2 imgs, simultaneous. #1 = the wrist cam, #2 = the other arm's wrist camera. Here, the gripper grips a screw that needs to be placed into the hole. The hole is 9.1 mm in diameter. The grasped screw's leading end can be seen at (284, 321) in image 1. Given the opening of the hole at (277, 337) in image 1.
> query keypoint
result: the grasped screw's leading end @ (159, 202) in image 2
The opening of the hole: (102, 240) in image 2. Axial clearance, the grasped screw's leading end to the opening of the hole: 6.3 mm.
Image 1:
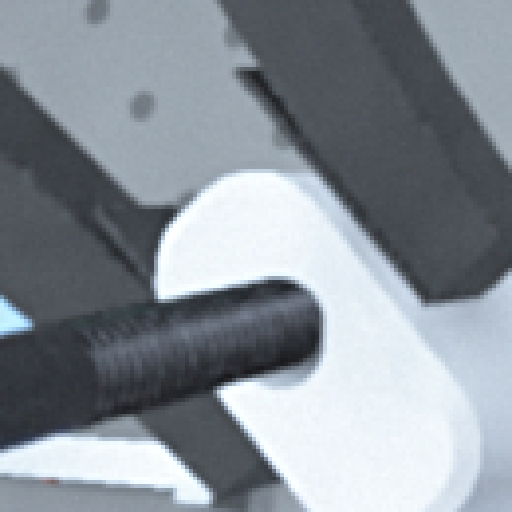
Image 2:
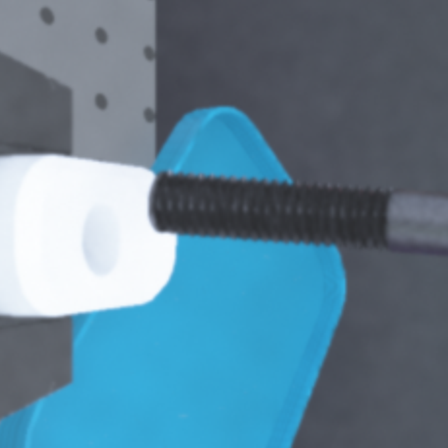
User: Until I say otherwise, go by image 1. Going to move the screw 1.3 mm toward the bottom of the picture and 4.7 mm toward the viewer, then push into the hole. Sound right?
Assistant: No. That move goes the wrong way. Tilt the screw's tail end 5° toward the top of the picture, pivoting on its tip. Shift the screw 1.3 mm toward the bottom of the picture and 4.7 mm away from the viewer. Then push it straight in.
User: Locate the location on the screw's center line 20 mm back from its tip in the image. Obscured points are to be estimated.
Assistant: (130, 360)
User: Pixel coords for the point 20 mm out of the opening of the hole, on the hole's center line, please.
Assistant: (132, 351)
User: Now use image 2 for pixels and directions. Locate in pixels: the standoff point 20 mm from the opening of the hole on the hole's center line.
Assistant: (265, 240)
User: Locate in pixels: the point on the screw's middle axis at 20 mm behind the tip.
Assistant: (323, 214)
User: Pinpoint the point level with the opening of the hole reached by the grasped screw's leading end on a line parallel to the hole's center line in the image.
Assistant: (109, 202)
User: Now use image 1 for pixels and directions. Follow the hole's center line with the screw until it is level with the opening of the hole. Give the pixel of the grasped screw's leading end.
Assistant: (325, 318)
